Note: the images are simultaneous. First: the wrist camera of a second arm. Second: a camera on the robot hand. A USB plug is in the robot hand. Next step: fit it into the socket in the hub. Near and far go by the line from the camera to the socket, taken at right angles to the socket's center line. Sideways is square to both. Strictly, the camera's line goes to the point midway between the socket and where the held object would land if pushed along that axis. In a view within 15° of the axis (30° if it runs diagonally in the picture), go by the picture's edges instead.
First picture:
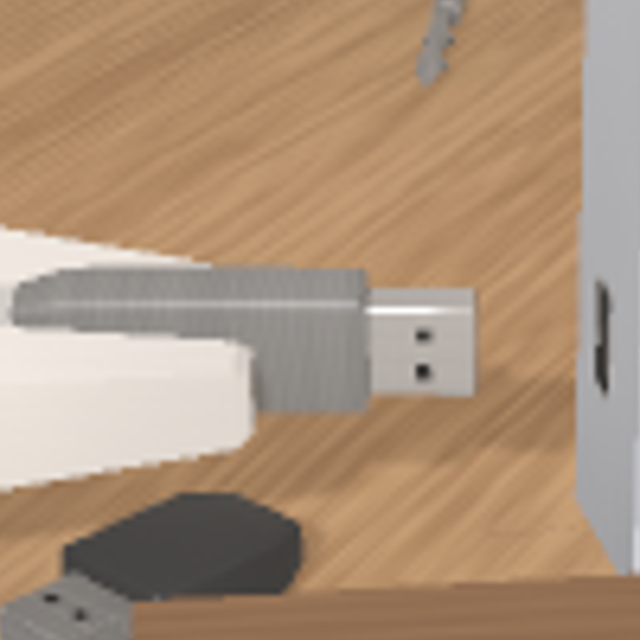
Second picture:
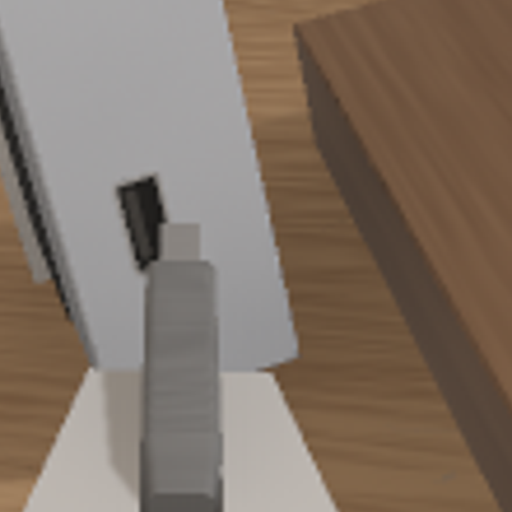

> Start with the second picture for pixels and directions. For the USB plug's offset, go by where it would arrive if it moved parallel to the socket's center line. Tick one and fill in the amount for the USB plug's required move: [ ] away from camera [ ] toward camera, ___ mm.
Away from camera, 1.0 mm
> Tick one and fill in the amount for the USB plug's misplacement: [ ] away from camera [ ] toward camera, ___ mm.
Toward camera, 1.0 mm
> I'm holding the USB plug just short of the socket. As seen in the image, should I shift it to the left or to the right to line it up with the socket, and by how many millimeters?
To the left, 1.0 mm
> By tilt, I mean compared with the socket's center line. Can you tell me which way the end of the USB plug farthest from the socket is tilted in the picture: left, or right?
Left
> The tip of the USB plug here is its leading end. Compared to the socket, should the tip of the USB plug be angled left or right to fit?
Left.
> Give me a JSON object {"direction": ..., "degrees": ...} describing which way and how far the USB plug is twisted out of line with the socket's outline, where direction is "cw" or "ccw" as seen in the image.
{"direction": "cw", "degrees": 14}
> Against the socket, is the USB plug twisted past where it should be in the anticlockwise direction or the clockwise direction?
clockwise
